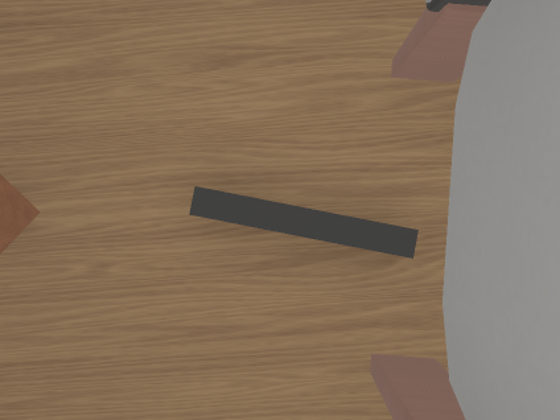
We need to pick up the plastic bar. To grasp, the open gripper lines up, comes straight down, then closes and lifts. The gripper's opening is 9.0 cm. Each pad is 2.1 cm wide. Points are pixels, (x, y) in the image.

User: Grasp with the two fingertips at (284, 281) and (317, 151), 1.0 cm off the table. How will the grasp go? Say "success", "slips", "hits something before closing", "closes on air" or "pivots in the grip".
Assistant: success
